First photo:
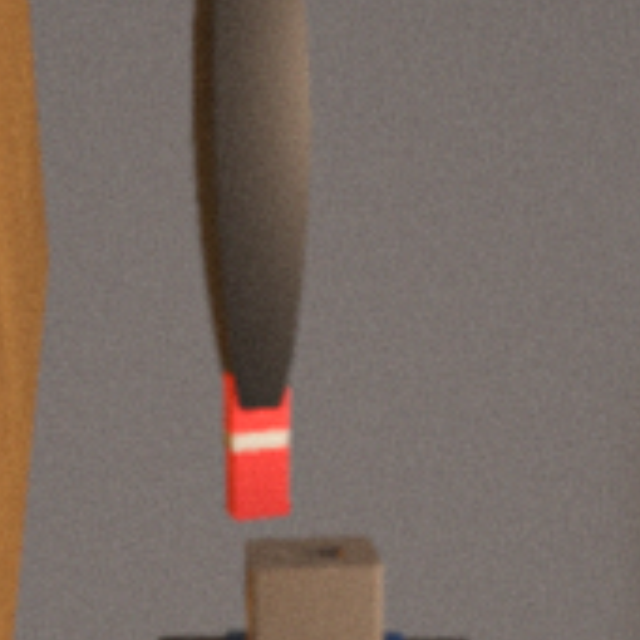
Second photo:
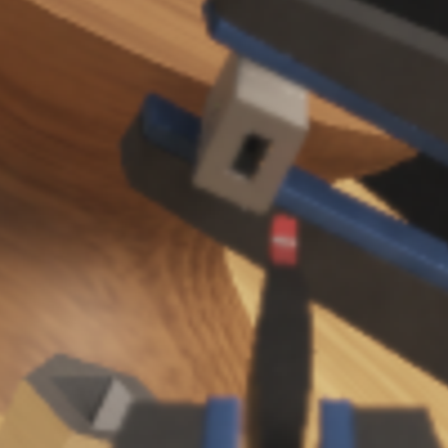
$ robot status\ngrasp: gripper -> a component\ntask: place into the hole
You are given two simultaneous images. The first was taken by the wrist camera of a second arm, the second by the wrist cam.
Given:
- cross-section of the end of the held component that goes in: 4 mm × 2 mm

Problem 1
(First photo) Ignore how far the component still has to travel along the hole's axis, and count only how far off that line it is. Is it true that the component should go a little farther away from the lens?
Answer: Yes
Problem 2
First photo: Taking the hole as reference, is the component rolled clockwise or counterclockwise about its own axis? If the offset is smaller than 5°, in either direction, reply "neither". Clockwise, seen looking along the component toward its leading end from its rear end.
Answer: Counterclockwise
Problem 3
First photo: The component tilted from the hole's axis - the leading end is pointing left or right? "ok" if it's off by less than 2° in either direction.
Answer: ok
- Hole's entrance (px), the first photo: (311, 552)
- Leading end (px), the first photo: (257, 514)
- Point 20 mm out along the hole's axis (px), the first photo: (308, 285)
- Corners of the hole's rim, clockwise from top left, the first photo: (280, 548), (338, 546), (342, 556), (282, 558)
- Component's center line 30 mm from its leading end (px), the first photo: (249, 69)
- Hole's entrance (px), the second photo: (249, 156)
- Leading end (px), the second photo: (281, 236)
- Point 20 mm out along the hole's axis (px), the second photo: (243, 242)
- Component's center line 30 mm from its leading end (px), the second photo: (278, 393)
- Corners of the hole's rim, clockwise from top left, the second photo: (248, 131), (271, 142), (251, 181), (227, 171)
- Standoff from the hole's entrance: 4.6 mm
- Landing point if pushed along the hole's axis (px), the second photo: (282, 217)
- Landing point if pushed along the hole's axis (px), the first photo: (259, 576)
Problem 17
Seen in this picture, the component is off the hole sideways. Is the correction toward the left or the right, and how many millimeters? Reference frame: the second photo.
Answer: Toward the left, 3.3 mm
